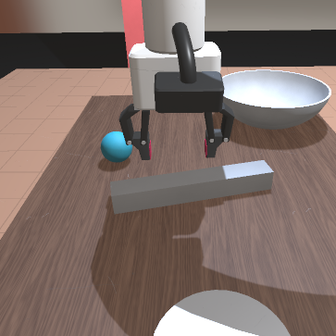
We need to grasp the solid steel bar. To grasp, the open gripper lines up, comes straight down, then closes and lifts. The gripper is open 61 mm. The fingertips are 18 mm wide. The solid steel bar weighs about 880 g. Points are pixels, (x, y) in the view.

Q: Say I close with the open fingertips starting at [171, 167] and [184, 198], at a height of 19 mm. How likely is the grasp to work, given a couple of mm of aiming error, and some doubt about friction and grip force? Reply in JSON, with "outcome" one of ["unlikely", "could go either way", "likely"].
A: {"outcome": "could go either way"}
